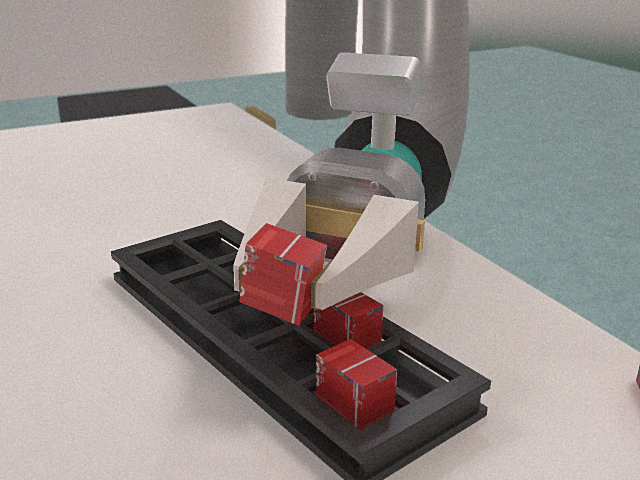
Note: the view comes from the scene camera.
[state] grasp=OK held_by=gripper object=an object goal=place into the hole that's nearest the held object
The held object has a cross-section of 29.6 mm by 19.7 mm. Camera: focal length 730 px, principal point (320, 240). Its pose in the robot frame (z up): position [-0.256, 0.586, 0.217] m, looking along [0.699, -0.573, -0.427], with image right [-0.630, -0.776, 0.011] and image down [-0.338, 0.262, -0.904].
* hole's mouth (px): (296, 350)
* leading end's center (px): (278, 301)
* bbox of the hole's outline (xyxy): [253, 326, 340, 377]
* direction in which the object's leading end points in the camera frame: [-0.14, 0.82, 0.56]
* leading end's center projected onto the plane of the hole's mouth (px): (279, 356)
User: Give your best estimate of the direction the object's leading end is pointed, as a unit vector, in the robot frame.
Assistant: [0.20, 0.00, -0.98]
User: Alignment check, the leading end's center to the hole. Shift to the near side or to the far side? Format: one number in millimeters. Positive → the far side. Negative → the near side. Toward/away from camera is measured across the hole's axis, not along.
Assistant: 5.0
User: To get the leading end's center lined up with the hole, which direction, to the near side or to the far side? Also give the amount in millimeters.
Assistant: far side, 5.0 mm
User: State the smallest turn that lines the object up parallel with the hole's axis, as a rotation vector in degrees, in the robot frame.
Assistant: [0, 12, 0]
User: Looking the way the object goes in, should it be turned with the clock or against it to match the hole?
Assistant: With it
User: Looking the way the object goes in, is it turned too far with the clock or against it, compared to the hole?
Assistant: Against it
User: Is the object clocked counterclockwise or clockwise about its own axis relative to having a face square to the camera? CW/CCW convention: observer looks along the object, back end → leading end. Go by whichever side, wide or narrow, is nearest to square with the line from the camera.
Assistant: clockwise
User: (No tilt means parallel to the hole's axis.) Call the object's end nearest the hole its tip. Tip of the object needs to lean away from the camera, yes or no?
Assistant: No
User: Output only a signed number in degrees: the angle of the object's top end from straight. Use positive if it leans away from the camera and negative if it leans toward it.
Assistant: -9
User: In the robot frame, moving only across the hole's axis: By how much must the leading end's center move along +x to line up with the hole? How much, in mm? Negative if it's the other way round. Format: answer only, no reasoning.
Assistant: -0.7
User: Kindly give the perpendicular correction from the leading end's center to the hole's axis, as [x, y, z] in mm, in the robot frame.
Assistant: [-0.7, -9.4, 0.0]
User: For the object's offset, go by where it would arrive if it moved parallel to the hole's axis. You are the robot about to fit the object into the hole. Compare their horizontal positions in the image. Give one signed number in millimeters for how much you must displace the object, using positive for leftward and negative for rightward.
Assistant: -8.0 mm
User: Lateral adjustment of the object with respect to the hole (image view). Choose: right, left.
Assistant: Right
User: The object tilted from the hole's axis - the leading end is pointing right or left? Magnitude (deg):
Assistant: left, 7°
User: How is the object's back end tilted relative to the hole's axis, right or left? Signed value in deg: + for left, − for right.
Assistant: -7
